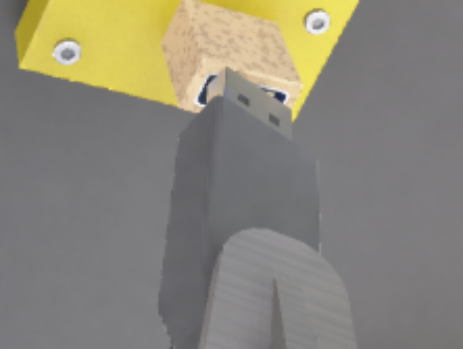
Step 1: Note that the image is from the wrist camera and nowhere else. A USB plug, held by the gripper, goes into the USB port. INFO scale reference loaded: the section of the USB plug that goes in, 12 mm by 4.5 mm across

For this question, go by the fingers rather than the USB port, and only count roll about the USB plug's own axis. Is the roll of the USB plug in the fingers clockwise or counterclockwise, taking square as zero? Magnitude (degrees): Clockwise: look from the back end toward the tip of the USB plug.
Clockwise, 14 degrees
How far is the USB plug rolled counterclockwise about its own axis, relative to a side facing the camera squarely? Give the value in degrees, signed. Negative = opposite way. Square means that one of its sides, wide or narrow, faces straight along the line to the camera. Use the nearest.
-35
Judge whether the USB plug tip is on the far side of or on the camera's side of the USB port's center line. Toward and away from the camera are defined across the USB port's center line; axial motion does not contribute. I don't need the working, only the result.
Camera's side
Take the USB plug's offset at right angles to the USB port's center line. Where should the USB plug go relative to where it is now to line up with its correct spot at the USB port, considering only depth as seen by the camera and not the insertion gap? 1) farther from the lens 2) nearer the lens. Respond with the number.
1
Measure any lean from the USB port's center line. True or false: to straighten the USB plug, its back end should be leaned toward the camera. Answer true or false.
false
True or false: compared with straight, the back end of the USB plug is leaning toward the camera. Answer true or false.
true
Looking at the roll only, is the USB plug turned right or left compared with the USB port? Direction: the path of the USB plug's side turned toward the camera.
Right
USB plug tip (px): (250, 97)
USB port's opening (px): (242, 98)
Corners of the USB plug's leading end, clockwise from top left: (225, 64), (293, 109), (273, 129), (206, 85)
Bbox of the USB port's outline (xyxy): [195, 73, 288, 121]
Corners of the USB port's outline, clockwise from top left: (209, 73), (288, 93), (273, 121), (195, 102)
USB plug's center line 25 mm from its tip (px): (245, 209)
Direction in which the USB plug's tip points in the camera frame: [0.04, -0.39, 0.92]
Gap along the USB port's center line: 1.7 mm
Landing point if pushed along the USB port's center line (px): (247, 90)
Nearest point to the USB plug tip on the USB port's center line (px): (244, 105)
